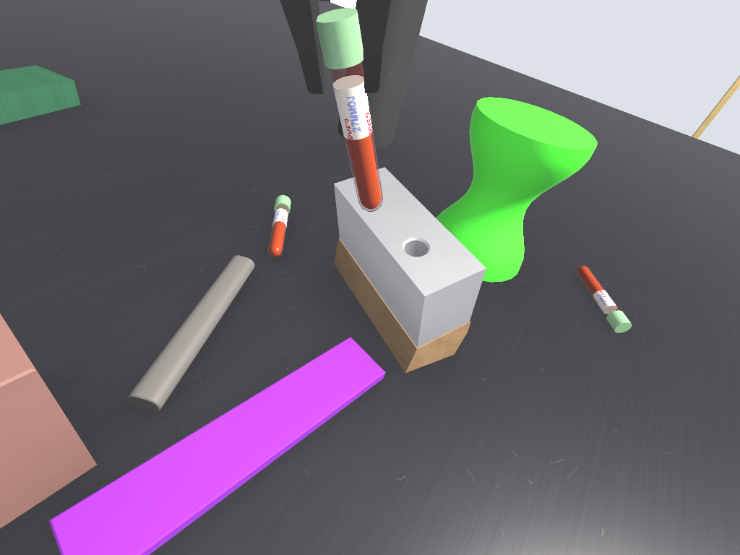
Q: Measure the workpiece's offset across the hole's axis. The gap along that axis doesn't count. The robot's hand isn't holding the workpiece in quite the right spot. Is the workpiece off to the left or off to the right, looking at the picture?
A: It's off to the left.
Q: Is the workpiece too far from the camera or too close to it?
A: Too close to the camera, by 11.4 mm.
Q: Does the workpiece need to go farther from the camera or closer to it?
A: Farther from the camera, by 11.4 mm.
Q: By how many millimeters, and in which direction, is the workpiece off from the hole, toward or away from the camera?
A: 11.4 mm toward the camera
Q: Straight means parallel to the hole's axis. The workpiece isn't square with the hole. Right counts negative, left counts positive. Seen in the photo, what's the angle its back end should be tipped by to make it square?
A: -8°
